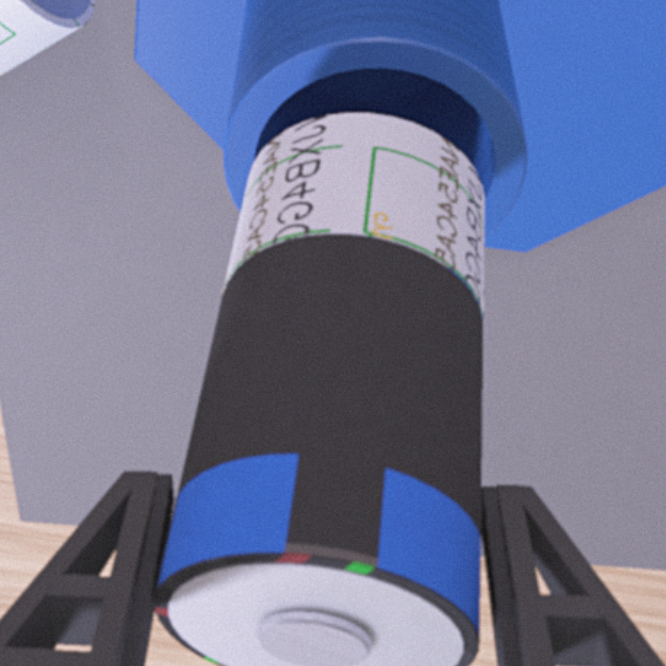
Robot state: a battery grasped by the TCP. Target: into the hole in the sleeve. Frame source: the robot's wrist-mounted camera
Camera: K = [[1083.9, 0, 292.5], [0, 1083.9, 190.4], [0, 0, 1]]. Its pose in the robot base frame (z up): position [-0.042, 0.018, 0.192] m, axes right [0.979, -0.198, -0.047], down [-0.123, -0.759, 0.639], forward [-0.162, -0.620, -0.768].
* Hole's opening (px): (374, 168)
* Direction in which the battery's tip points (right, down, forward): [0.13, -0.71, 0.69]
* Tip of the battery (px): (364, 200)
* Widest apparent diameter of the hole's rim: 241 px
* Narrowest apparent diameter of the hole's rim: 187 px
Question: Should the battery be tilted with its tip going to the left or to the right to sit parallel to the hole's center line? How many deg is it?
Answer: Left, 5.1°
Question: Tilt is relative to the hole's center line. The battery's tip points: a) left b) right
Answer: b
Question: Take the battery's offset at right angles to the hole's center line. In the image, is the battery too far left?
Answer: Yes
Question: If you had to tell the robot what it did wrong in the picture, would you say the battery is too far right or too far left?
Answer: I'd say it's too far left.
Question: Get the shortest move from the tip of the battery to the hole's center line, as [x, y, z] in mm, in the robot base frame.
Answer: [1.0, -2.4, 0.0]
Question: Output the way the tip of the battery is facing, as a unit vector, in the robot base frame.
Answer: [0.10, 0.08, -0.99]
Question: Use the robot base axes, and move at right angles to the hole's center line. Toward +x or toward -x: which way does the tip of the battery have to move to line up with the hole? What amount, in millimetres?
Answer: +x, 1 mm
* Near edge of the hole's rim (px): (373, 68)
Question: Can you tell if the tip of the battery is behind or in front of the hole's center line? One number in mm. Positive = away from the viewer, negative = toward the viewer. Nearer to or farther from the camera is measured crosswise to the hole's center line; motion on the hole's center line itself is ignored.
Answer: -2
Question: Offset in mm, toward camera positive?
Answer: 2 mm
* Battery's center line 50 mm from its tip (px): (325, 532)
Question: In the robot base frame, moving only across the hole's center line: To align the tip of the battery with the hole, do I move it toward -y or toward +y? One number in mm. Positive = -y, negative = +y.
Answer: +2
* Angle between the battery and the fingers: 13.1°
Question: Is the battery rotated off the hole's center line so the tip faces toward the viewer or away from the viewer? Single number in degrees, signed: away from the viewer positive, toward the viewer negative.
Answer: -5.5
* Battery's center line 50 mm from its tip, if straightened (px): (366, 510)
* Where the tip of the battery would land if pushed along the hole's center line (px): (364, 157)
